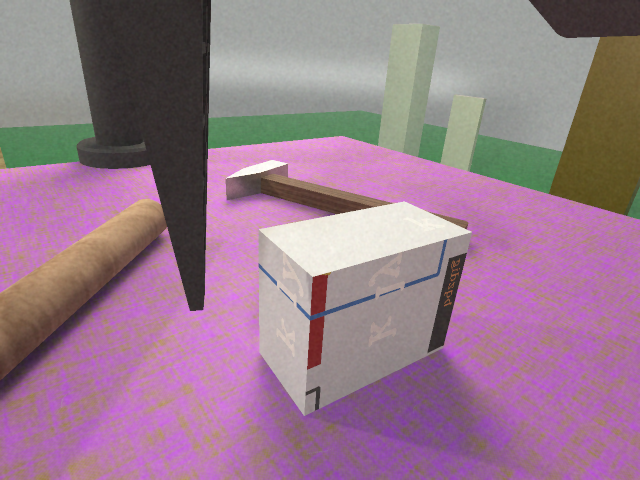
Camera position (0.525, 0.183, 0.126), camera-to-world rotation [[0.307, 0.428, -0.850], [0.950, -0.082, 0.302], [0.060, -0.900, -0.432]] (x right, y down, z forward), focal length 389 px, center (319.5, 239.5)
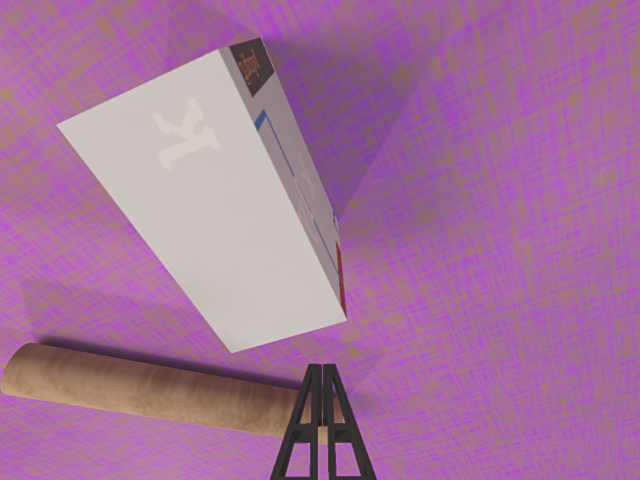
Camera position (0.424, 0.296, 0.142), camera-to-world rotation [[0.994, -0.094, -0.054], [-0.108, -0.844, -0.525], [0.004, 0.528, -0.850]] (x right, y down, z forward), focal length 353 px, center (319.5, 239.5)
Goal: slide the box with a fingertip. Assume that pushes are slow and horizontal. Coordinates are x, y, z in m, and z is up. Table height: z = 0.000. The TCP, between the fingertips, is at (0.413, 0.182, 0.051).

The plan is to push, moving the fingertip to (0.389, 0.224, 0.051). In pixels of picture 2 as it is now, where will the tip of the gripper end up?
(237, 289)

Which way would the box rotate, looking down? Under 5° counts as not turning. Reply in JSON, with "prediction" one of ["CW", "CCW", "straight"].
{"prediction": "CW"}

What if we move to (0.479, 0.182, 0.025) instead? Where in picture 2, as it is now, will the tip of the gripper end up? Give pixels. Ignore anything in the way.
(469, 307)

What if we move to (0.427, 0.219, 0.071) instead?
(357, 336)

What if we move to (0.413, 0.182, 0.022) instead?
(321, 314)
